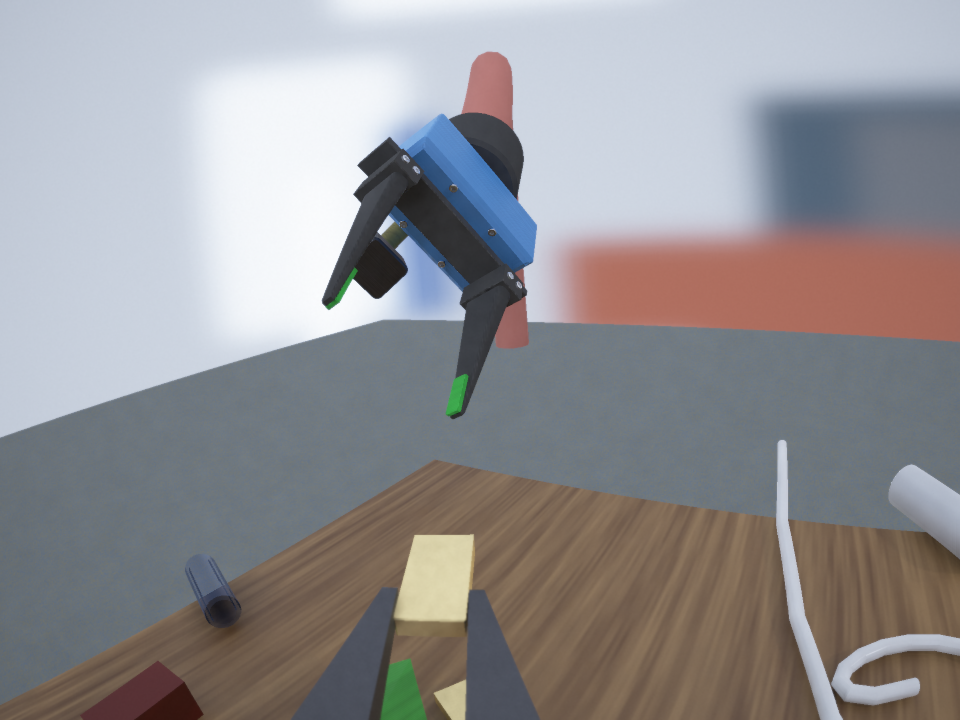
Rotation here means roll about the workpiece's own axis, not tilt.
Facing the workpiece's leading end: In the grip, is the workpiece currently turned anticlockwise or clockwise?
Clockwise
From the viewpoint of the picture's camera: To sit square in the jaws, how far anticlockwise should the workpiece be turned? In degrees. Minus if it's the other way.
-3
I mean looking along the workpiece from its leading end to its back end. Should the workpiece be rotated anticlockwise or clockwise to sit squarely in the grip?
Anticlockwise
